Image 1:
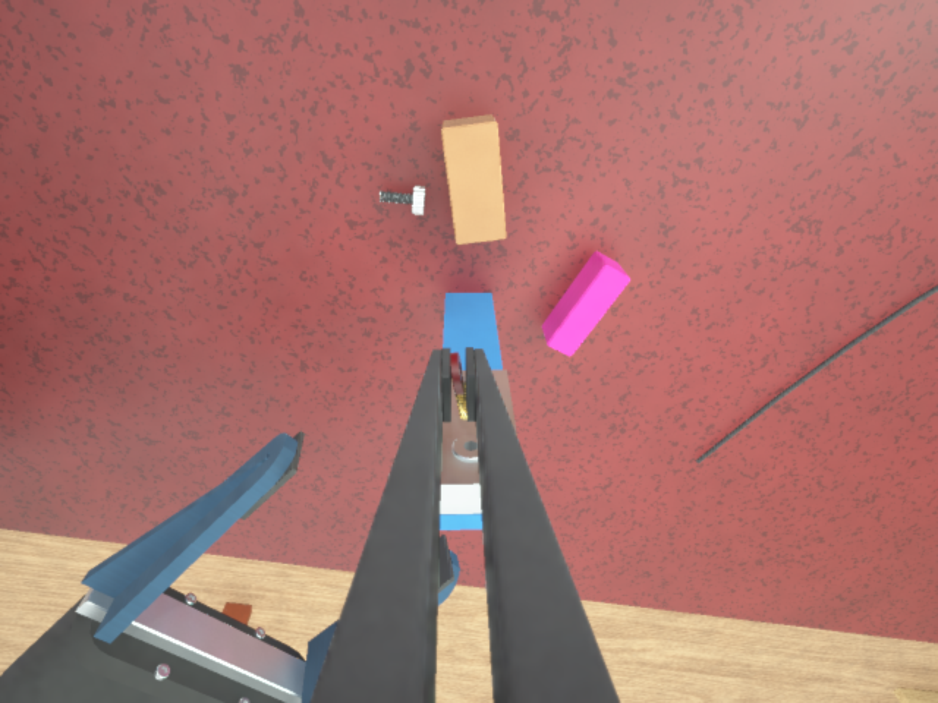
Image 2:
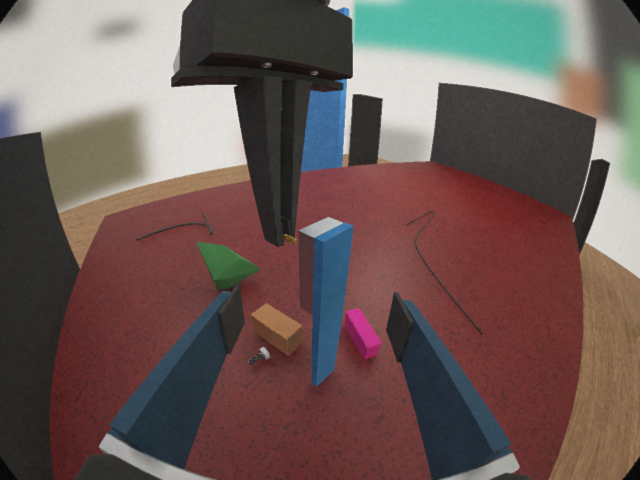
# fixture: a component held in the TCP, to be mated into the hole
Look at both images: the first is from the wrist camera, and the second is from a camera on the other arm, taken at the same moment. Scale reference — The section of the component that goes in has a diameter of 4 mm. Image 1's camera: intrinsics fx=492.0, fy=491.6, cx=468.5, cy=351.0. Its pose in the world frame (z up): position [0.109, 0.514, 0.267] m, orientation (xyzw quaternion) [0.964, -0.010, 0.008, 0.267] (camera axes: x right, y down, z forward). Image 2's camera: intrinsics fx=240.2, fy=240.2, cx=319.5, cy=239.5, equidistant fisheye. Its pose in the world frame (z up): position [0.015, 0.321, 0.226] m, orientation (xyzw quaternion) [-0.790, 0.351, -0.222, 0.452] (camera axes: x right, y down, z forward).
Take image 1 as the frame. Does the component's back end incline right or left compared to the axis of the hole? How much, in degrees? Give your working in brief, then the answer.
Tip at (466, 415)
20 mm back along its center line: (455, 363)
If it were straight, that would be at (465, 360)
The difference has a component of 10.6 px left
At about 3.5 px/mm, that's 10.6 / 3.5 = 3.0 mm
Its back end leans asin(3.0 / 20) = 9° that way, so its tip points right
Answer: left, 9 degrees
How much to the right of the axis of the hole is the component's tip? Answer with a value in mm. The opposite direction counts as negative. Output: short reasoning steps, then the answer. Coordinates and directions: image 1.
Tip at (466, 415), hole at (470, 445)
Gap along the axis ≈ 11.0 mm
Pushed straight in, it lands at (466, 442)
Its miss has a component of 4.3 px left
Scale that way ≈ 3.14 px/mm
Offset = 4.3 / 3.14 = 1.4 mm
Answer: -1.4
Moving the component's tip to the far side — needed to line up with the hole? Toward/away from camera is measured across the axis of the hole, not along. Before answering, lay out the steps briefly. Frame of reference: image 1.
Image 1: tip at (466, 415), hole at (470, 445)
Image 2: tip at (296, 241), hole at (309, 245)
Let g be the gap along the axis, d the offset away from image 1's camera, and s the offset to the right in image 1
s ≈ -1.4 mm
In image 1 it looks 9.1 mm out along the axis: 0.75 g + 0.67 d = 9.1
In image 2 it looks 8.9 mm out along the axis: 0.81 g - 0.38 d - 0.45 s = 8.9
Solving: g = 10.9 mm, d = 1.4 mm
Answer: no
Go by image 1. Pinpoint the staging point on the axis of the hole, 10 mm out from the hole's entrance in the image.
(470, 421)
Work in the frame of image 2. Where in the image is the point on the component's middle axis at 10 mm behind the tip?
(284, 236)
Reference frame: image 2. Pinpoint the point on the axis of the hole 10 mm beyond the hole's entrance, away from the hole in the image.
(298, 239)
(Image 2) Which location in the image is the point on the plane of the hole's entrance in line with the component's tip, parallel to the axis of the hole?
(308, 248)
